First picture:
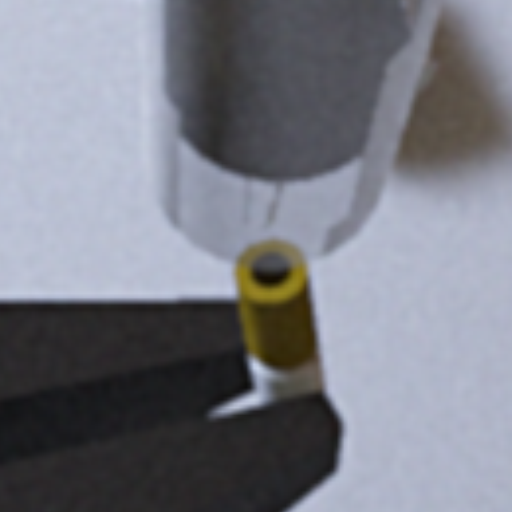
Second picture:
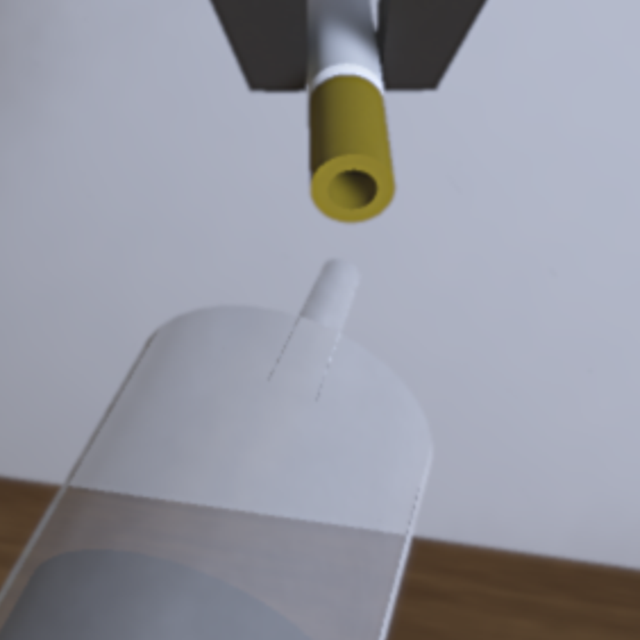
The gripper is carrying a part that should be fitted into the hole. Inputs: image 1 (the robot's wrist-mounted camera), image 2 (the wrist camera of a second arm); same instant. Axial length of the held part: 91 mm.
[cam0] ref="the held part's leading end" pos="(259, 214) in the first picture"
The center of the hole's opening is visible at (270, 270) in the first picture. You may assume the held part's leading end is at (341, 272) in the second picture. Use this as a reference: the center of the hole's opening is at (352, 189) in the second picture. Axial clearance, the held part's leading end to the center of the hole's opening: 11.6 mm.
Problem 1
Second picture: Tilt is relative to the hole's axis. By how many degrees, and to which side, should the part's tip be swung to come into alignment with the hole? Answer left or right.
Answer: 18 degrees, left

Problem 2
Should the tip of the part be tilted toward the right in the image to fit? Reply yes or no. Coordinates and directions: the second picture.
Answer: no

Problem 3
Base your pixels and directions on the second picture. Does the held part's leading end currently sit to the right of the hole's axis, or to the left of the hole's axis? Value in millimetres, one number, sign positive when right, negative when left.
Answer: -1.4

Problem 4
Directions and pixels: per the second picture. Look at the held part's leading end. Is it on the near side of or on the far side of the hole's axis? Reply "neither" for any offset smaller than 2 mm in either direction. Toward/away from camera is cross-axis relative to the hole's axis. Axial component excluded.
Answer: neither

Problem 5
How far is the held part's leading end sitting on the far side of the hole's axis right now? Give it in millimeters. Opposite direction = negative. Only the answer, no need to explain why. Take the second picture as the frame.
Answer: -0.7
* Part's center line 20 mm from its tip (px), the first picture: (270, 131)
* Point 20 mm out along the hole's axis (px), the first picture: (248, 145)
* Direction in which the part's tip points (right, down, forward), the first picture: [-0.07, 0.39, 0.92]
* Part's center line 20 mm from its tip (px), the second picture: (256, 476)
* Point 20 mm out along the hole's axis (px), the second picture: (366, 357)
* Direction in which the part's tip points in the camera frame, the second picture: [0.30, -0.63, 0.72]
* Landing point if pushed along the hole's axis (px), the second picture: (335, 184)
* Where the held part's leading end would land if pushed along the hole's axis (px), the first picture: (271, 283)
